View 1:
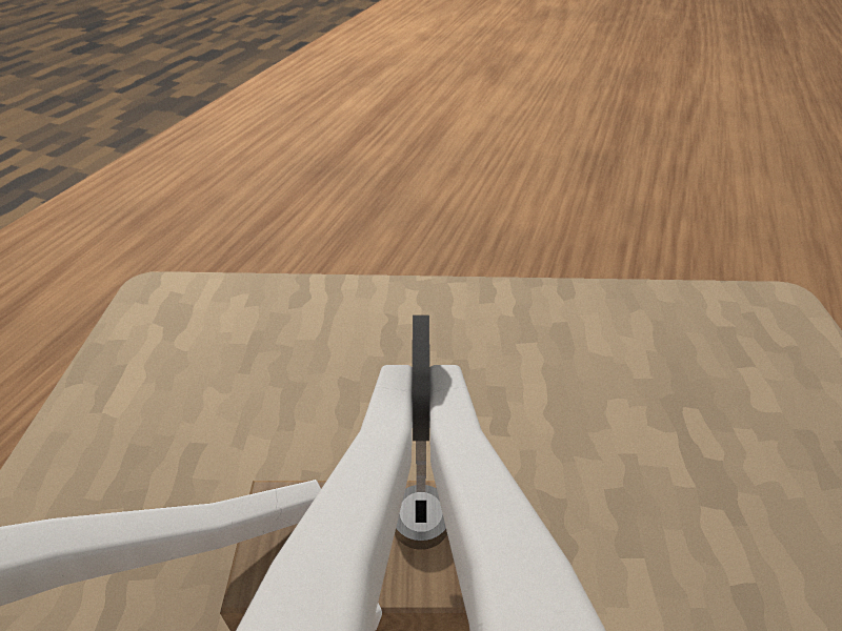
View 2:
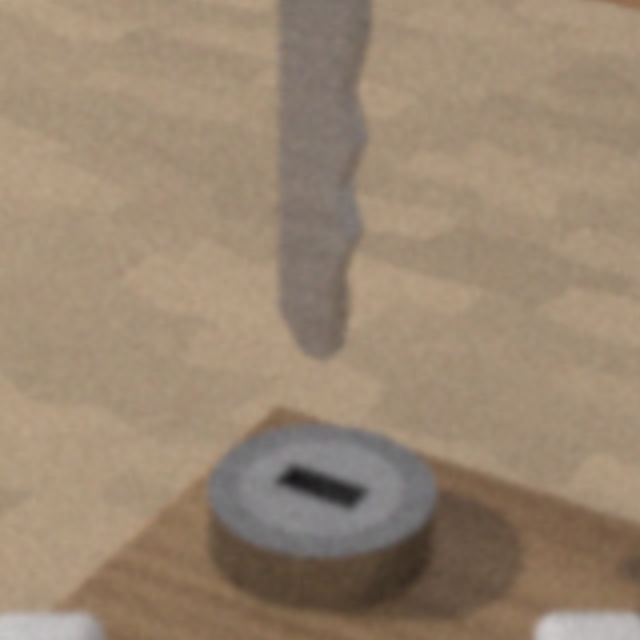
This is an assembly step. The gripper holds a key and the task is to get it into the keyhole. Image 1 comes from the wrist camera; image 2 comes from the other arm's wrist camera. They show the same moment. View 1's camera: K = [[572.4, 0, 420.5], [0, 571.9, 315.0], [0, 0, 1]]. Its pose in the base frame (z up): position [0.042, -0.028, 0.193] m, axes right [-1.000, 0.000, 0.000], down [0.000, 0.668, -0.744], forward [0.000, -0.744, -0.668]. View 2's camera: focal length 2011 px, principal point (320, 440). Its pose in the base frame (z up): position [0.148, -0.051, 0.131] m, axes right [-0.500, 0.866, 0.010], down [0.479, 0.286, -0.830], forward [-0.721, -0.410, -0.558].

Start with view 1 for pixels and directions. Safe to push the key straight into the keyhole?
Yes. It's lined up and straight, so guide it straight in.

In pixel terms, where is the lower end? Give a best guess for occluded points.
(421, 488)

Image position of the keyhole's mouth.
(421, 511)

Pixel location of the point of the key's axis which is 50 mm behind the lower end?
(420, 360)

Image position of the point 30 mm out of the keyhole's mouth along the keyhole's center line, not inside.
(421, 449)

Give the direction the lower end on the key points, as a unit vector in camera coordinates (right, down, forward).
[0.00, 0.74, 0.67]

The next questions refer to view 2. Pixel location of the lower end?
(324, 351)

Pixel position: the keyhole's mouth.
(321, 487)

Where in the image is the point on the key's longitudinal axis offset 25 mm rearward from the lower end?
(328, 20)

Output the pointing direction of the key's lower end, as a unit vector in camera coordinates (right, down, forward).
[-0.01, 0.83, 0.56]

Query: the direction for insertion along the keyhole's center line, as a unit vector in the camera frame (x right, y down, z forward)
[-0.01, 0.83, 0.56]

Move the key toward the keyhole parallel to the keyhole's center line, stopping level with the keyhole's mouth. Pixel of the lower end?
(322, 487)

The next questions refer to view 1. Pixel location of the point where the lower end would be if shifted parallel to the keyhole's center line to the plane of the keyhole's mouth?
(421, 511)
